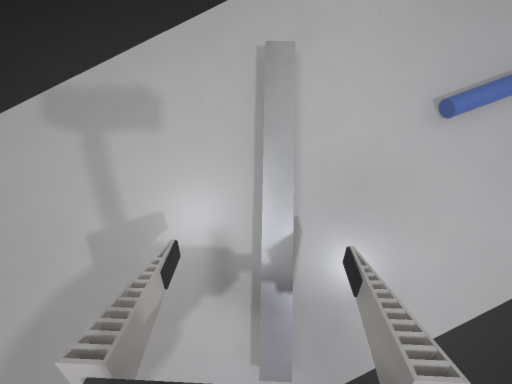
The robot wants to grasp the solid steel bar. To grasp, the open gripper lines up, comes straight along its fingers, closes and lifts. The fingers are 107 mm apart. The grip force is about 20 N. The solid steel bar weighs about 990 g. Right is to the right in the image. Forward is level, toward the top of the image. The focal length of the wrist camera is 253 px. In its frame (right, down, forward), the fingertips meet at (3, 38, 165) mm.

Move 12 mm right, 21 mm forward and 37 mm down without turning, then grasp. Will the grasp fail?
Yes.

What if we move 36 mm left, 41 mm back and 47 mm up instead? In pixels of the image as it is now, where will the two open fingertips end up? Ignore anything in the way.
(68, 352) and (299, 363)

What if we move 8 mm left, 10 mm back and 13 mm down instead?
(174, 259) and (327, 265)

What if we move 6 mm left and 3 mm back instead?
(170, 252) and (335, 258)

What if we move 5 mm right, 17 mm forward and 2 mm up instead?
(186, 222) and (352, 227)
